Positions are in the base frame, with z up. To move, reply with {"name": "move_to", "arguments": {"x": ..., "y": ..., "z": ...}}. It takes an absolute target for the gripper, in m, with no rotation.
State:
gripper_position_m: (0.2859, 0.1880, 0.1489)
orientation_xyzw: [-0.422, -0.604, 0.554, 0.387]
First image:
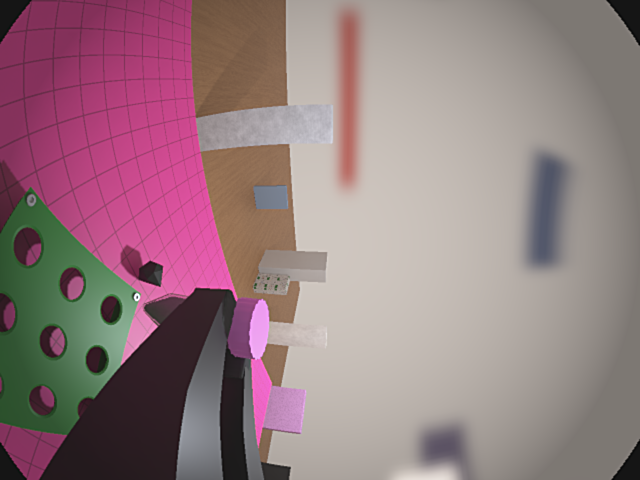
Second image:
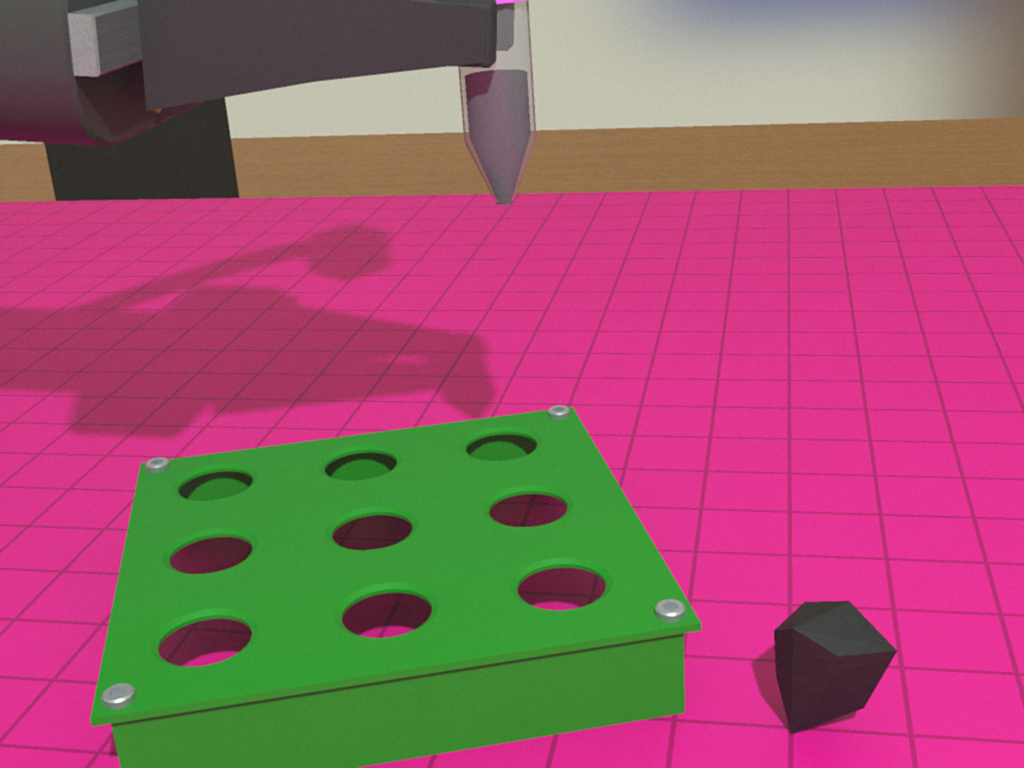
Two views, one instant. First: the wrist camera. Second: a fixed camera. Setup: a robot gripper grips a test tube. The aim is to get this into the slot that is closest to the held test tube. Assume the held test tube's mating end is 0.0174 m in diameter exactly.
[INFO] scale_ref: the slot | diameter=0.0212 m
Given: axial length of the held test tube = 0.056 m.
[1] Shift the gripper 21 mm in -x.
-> {"name": "move_to", "arguments": {"x": 0.2649, "y": 0.1880, "z": 0.1489}}
